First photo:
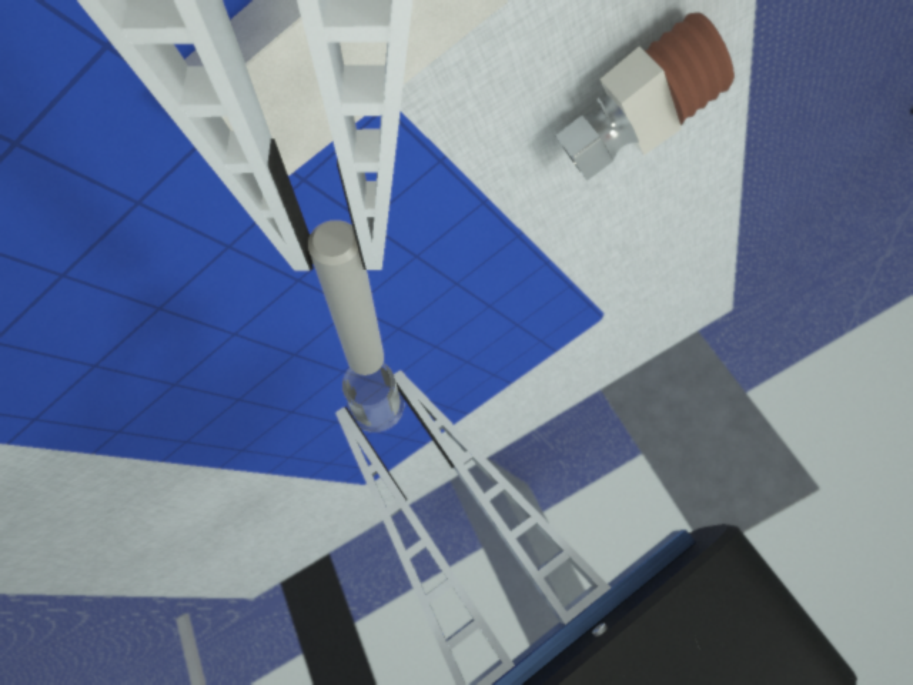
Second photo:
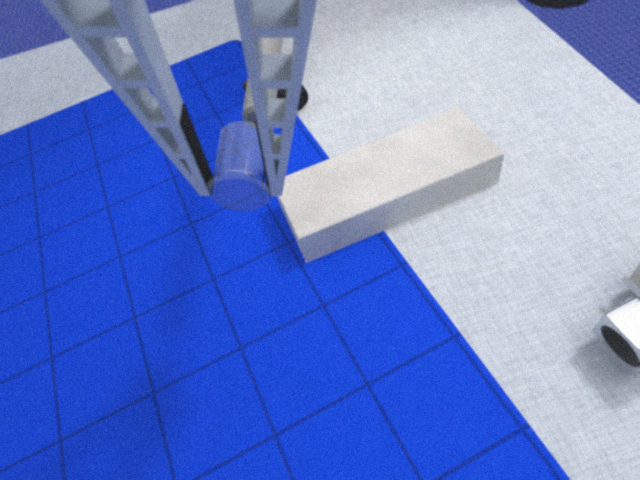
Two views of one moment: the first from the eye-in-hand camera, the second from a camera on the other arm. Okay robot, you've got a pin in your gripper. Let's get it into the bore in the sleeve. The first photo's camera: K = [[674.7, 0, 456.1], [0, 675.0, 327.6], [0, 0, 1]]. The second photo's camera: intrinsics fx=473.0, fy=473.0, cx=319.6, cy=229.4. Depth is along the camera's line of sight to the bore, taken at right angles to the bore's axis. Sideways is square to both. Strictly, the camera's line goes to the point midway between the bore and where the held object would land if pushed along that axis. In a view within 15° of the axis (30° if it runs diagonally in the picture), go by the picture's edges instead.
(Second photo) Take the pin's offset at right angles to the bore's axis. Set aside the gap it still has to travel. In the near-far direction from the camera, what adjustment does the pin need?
Move it nearer the camera.
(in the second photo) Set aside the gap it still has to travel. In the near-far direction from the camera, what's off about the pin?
It's too far from the camera.
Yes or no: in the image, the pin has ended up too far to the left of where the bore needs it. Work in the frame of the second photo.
No
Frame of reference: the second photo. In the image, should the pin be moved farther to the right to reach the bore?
No
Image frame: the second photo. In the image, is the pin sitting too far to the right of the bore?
Yes
